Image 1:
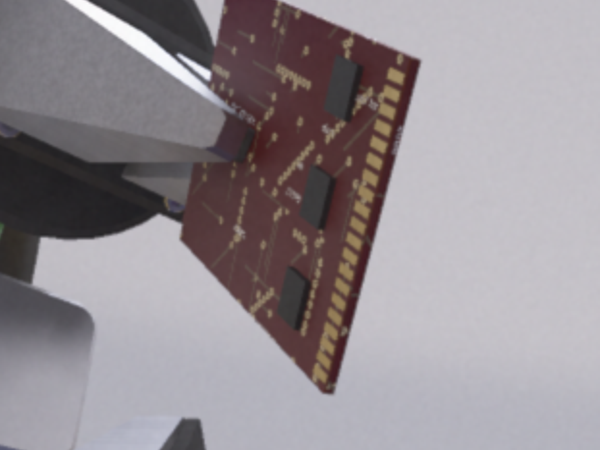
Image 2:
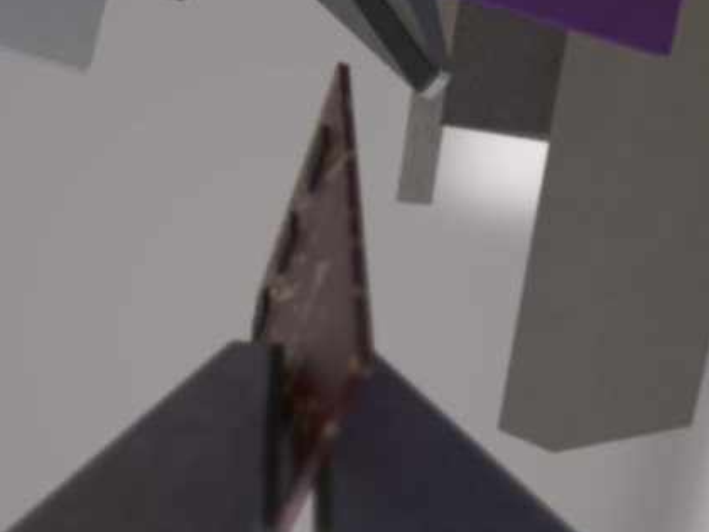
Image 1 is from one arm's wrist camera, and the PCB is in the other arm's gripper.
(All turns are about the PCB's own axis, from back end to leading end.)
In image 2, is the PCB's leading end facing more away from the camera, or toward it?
away
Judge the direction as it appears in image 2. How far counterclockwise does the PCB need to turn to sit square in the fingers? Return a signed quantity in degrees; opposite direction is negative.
16
